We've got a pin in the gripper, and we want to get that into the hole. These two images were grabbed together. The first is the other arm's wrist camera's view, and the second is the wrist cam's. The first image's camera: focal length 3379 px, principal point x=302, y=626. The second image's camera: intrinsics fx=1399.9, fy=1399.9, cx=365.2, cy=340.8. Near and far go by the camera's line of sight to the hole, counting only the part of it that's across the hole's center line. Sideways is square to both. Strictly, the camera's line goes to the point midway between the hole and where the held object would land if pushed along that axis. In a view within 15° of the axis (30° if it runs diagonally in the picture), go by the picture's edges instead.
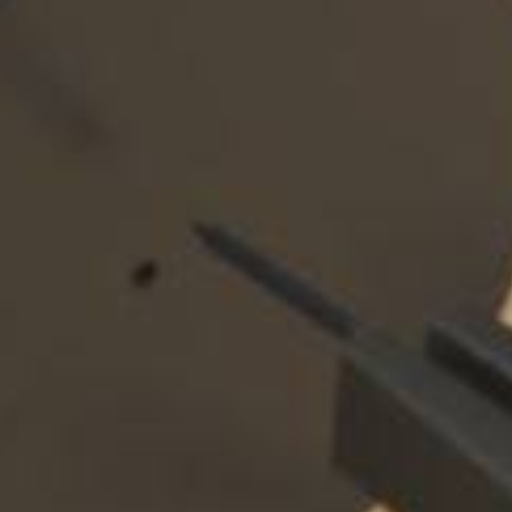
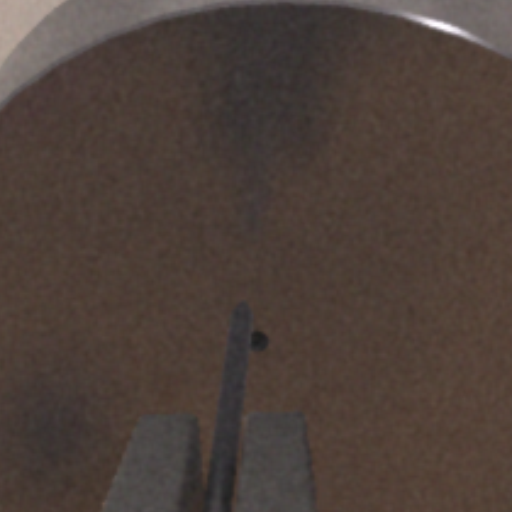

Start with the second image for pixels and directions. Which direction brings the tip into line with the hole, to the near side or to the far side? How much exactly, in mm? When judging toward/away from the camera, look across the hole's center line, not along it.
Far side, 7.7 mm

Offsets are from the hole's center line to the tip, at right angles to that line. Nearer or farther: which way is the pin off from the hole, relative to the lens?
Nearer

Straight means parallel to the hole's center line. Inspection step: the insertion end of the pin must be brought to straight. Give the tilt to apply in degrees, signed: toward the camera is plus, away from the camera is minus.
5°
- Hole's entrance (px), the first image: x=144, y=275
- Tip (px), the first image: x=190, y=222
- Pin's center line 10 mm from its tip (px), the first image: x=272, y=277
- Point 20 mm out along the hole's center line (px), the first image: x=301, y=410
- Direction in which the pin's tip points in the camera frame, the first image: [-0.61, -0.48, 0.63]
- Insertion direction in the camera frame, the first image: [-0.60, -0.56, 0.57]
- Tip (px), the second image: x=243, y=300
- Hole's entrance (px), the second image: x=256, y=341
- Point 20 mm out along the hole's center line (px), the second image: x=244, y=474
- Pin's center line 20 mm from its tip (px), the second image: x=229, y=418
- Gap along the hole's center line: 5.2 mm
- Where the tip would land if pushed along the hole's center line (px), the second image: x=247, y=270
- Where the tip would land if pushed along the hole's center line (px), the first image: x=150, y=188

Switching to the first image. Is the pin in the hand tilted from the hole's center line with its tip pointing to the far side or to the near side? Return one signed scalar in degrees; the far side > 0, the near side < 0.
4

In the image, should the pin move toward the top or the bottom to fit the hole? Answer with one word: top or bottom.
bottom

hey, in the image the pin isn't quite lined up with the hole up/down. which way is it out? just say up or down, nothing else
up

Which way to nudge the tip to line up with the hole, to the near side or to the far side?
Far side
